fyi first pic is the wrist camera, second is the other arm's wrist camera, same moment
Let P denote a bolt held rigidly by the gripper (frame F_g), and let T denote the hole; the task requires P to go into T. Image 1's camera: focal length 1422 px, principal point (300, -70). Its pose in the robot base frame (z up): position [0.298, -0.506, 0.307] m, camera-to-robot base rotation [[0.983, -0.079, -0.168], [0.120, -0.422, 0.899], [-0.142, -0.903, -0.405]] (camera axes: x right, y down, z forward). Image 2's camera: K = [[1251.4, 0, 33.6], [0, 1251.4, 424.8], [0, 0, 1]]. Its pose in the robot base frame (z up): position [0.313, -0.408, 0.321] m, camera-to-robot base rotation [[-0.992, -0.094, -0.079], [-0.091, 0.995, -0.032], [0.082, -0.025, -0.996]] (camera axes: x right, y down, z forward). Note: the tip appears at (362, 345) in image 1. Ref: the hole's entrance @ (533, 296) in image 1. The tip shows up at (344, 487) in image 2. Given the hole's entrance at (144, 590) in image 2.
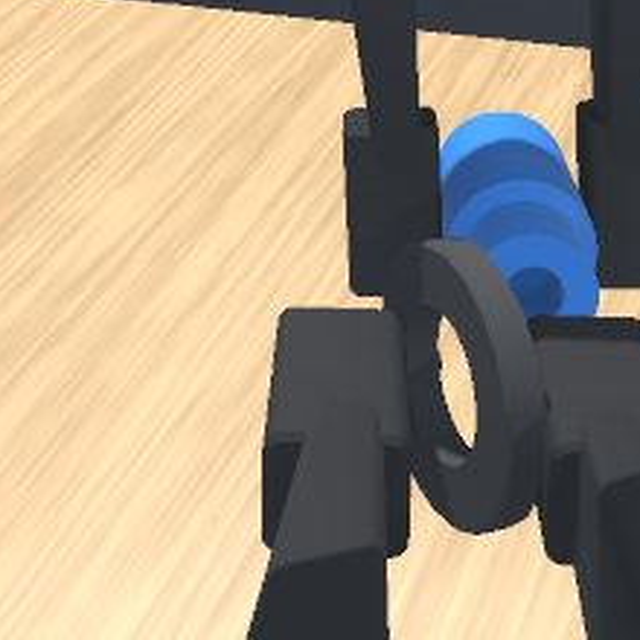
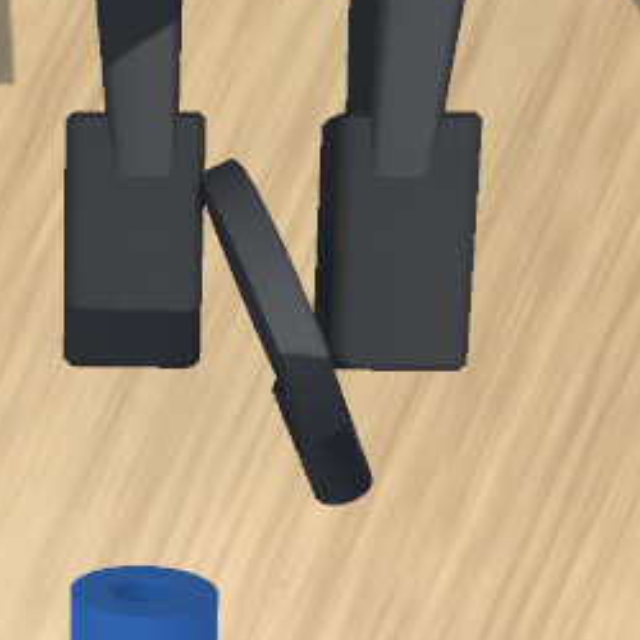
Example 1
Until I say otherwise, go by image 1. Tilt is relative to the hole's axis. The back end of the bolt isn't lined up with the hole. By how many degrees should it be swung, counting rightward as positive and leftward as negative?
-26°
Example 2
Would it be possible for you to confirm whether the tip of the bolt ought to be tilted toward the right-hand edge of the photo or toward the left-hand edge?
It ought to be tilted toward the right-hand edge.
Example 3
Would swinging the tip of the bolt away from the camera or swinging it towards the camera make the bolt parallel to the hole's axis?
towards
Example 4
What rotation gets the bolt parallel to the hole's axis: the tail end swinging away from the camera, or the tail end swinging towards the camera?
away
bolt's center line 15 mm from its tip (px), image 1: (438, 375)
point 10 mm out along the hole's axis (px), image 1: (547, 345)
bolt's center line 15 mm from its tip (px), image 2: (284, 333)
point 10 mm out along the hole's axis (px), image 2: (146, 472)
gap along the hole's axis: 9 mm
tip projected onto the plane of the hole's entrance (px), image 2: (338, 589)
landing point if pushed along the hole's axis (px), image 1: (362, 302)
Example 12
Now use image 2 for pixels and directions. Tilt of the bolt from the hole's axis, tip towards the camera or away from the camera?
away
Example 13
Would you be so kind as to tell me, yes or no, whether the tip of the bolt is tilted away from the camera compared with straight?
Yes
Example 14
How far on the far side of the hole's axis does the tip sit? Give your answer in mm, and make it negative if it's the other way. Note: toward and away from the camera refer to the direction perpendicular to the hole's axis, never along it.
3
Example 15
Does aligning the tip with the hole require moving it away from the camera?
no
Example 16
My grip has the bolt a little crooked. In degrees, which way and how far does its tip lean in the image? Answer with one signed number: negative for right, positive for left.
-21°
